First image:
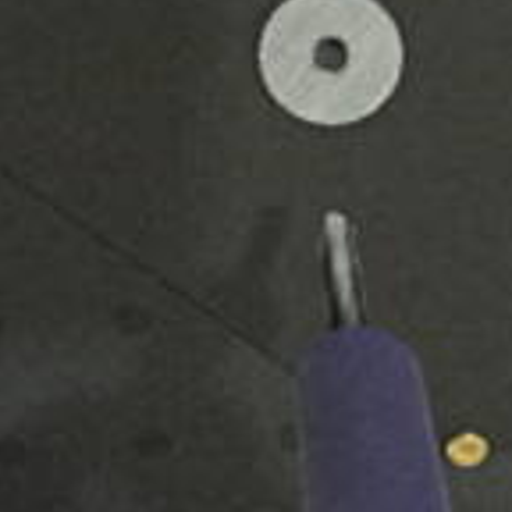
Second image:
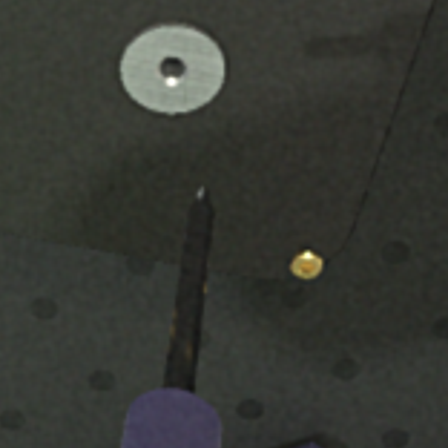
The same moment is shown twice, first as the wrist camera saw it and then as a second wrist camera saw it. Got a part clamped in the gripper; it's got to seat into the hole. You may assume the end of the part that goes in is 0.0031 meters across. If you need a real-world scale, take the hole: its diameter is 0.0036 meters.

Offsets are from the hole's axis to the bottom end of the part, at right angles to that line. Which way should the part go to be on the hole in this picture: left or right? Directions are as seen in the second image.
left

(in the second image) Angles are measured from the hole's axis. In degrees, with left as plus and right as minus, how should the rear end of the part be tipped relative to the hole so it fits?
-8°

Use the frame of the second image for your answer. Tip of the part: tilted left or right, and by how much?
Right by 8°

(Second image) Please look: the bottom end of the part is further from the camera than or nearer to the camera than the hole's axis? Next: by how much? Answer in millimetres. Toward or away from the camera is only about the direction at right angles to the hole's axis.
Nearer, 1.5 mm

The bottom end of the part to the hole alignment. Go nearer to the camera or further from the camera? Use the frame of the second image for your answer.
Further
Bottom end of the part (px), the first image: [332, 214]
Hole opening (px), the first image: [330, 57]
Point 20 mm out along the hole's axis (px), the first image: [331, 148]
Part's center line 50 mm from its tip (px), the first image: [374, 497]
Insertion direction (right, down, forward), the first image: [-0.03, -0.64, 0.77]
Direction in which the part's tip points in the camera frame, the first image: [-0.08, -0.54, 0.84]
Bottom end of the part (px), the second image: [204, 187]
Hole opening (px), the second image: [172, 70]
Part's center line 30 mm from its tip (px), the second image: [178, 391]
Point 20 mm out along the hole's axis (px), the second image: [177, 166]
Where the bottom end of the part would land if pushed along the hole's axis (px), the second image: [195, 60]
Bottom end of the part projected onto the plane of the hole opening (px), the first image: [332, 91]
